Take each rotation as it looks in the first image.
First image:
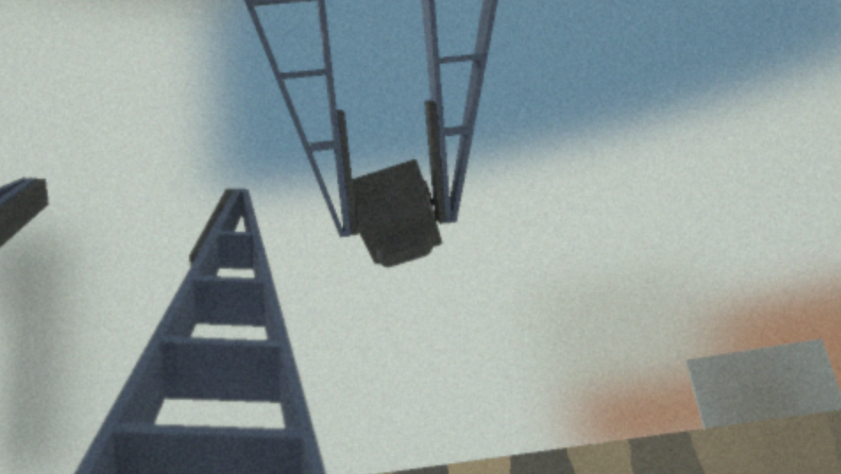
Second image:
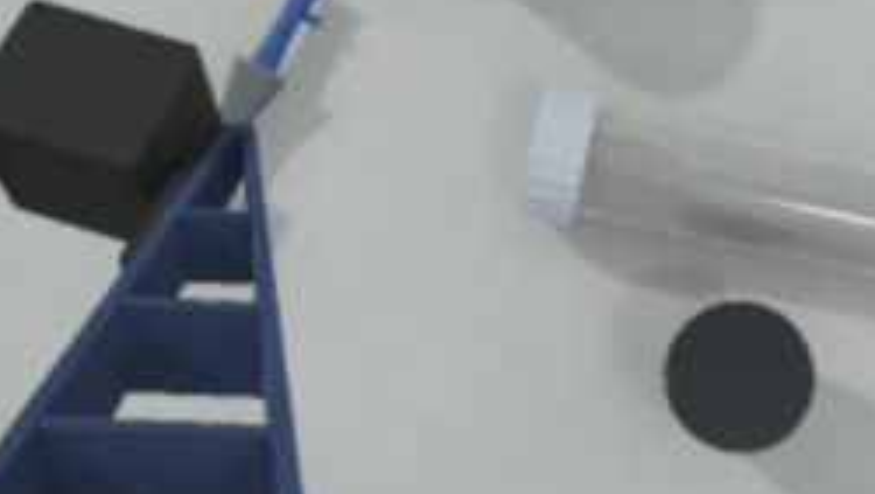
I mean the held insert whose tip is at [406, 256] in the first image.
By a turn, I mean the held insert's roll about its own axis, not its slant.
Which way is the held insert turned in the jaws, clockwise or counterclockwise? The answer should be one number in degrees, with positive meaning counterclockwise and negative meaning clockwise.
16
